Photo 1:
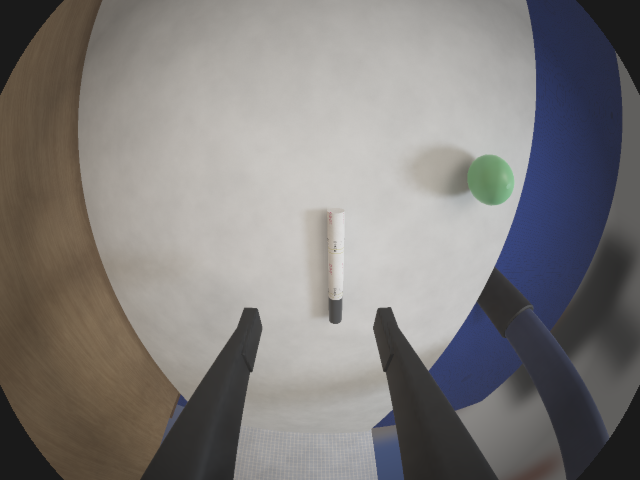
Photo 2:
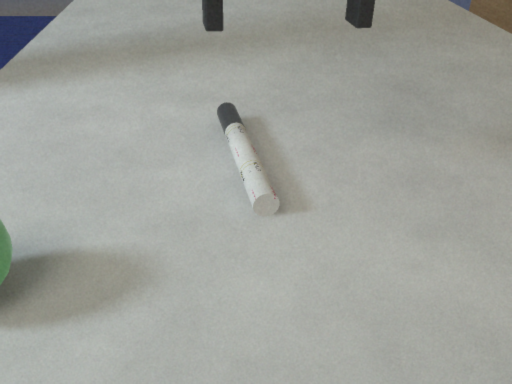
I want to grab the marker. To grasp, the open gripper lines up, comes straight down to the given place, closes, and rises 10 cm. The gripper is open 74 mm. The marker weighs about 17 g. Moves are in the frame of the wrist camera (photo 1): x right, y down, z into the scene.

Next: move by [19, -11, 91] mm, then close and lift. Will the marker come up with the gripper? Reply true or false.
false

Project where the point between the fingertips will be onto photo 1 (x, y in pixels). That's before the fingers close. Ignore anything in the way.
[337, 278]
